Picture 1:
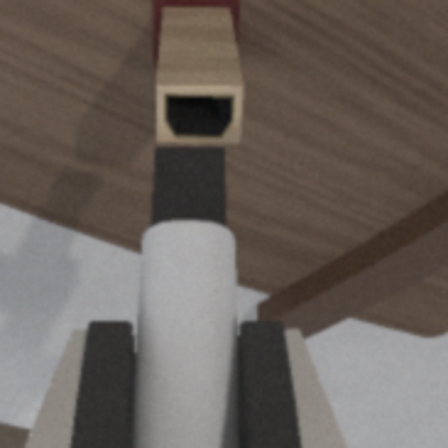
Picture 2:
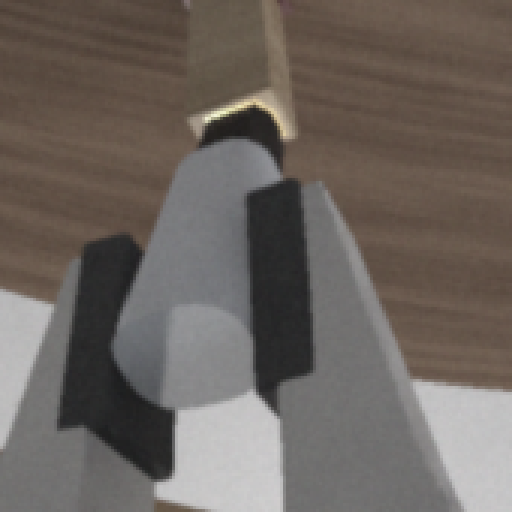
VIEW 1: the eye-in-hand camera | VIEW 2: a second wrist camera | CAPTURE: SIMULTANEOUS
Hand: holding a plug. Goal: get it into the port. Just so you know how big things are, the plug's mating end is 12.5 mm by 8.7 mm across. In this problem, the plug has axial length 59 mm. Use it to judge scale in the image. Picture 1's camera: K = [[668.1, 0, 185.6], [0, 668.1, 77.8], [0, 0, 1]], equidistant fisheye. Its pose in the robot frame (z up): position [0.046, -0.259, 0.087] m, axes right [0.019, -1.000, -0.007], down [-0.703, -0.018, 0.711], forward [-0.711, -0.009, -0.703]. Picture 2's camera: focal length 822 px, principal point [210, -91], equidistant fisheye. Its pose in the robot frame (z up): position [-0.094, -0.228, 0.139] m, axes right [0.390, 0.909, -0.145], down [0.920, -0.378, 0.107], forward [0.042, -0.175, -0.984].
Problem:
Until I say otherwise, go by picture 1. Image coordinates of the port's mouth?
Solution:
[199, 116]

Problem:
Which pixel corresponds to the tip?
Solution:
[189, 161]

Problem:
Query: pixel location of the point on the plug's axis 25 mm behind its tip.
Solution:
[188, 279]

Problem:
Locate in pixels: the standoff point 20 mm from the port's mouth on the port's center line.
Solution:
[201, 173]

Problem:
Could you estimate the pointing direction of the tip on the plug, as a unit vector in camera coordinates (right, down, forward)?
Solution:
[0.02, -0.68, 0.73]

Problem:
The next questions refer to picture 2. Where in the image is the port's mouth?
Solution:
[241, 128]

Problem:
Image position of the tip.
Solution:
[240, 135]

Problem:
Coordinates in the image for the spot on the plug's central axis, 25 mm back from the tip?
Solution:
[224, 206]

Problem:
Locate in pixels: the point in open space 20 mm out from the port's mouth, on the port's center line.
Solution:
[244, 207]

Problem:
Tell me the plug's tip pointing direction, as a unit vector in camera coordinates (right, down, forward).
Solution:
[0.12, -0.14, 0.98]

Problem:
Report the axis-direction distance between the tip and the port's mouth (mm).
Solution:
8.2

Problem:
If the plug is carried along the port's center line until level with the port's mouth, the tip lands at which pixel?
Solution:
[238, 105]

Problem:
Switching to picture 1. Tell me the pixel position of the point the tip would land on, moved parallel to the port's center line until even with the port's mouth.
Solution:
[189, 138]

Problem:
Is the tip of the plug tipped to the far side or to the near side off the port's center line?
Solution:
near side

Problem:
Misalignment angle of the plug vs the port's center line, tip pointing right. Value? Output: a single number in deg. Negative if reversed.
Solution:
+1

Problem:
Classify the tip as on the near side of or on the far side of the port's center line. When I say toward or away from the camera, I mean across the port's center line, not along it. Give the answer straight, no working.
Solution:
far side

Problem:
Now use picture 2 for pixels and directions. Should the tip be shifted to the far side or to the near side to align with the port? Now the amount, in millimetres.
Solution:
5.3 mm to the far side

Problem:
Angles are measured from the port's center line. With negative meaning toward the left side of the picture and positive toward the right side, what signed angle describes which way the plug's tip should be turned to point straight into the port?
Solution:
-6°

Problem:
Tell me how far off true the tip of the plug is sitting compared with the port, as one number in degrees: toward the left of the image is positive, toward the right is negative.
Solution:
-6°
